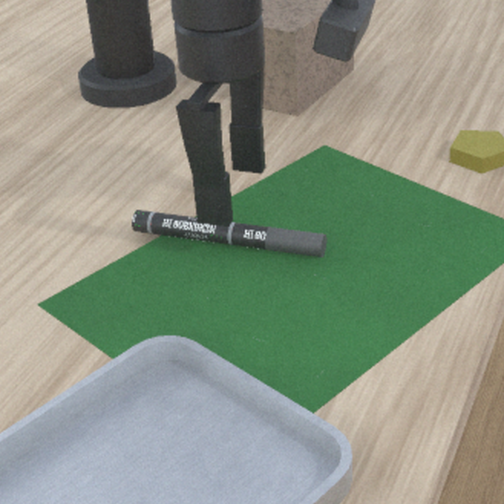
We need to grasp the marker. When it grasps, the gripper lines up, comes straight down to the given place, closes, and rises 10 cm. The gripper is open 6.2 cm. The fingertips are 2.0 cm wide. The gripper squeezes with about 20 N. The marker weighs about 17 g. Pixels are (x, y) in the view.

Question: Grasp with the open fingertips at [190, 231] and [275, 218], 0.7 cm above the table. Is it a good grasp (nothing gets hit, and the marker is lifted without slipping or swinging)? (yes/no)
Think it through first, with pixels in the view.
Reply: Way in: a finger hits the marker at [174, 216].
Answer: no
